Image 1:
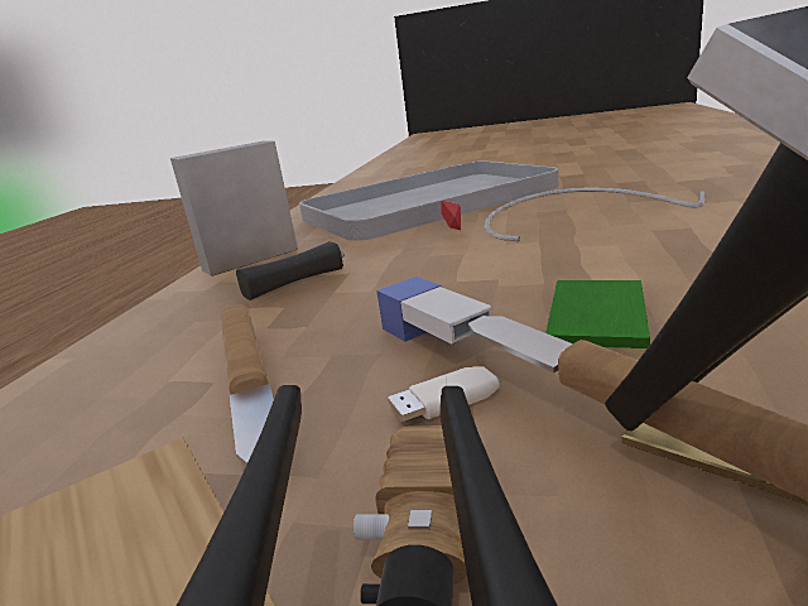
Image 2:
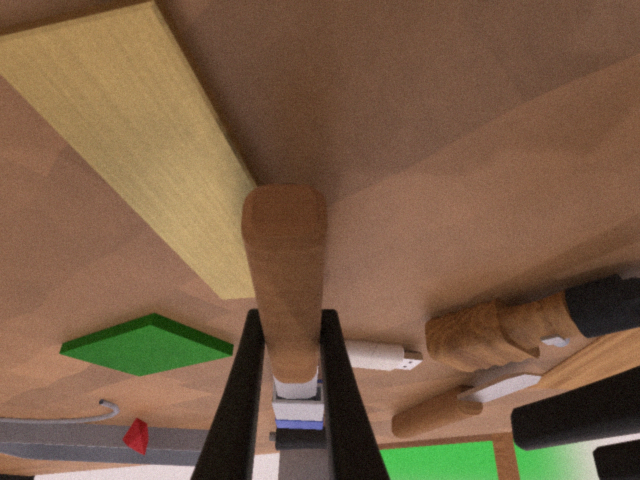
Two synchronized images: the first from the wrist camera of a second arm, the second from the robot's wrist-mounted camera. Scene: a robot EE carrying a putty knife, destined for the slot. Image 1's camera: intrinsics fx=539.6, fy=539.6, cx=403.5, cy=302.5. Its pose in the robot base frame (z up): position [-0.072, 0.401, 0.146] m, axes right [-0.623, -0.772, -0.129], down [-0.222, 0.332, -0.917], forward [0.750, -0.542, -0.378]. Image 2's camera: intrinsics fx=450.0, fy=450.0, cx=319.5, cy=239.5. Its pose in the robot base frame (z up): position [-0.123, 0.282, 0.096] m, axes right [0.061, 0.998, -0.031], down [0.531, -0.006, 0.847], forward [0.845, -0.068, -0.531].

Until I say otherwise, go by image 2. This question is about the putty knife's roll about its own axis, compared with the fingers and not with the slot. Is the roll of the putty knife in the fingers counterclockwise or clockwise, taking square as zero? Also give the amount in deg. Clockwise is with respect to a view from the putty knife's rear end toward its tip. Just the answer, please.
0°
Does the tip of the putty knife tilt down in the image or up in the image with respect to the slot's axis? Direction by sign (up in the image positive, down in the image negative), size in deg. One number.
0
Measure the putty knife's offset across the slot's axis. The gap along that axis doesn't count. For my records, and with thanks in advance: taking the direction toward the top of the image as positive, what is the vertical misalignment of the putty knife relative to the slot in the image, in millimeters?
-2.3 mm
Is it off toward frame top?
No
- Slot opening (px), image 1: (472, 324)
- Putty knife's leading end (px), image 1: (475, 320)
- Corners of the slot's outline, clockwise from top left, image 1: (453, 326), (489, 310), (490, 323), (454, 339)
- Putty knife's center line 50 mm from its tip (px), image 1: (572, 361)
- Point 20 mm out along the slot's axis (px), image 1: (505, 339)
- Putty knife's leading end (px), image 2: (297, 397)
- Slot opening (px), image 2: (298, 392)
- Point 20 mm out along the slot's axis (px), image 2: (297, 380)
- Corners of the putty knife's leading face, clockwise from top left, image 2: (287, 396), (307, 395), (307, 398), (287, 398)
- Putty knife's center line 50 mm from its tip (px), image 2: (294, 361)
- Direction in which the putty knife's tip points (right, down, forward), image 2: [-0.03, 0.53, 0.84]
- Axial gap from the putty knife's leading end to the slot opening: 2.1 mm
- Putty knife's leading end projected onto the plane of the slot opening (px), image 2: (297, 398)
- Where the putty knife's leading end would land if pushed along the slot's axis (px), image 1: (472, 319)
